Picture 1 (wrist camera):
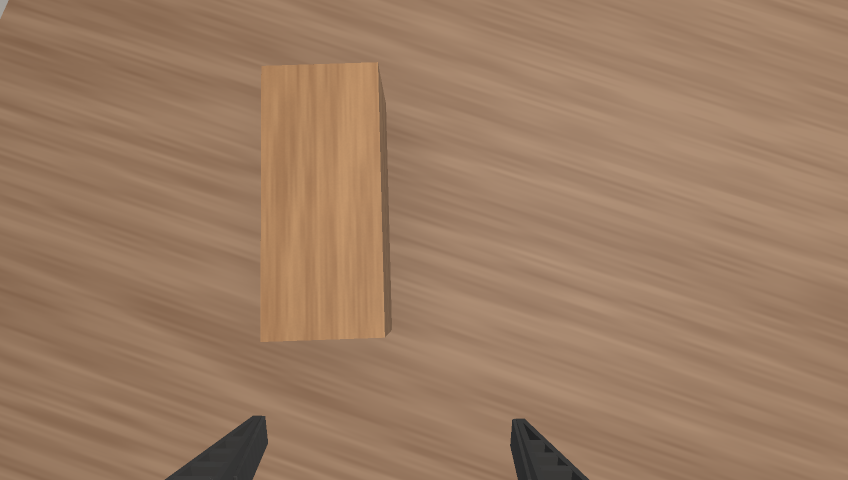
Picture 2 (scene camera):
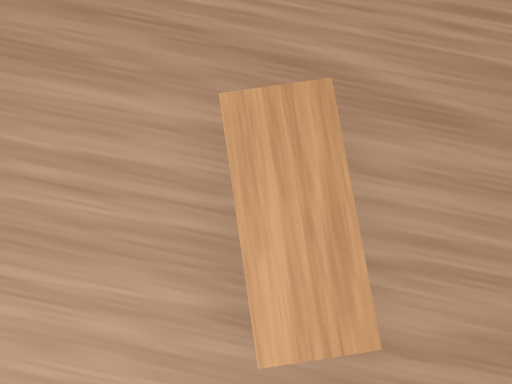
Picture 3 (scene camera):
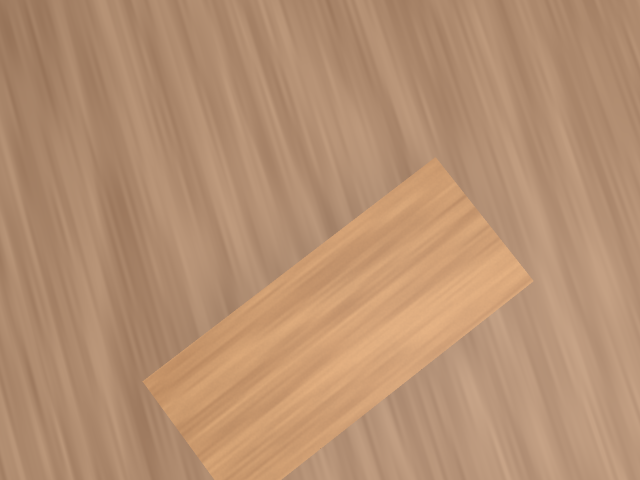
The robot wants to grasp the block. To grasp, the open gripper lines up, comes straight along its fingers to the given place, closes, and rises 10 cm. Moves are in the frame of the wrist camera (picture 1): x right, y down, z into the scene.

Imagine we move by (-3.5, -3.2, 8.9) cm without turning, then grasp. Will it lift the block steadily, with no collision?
Yes.

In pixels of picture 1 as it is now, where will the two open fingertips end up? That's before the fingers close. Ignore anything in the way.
(253, 293) and (407, 295)
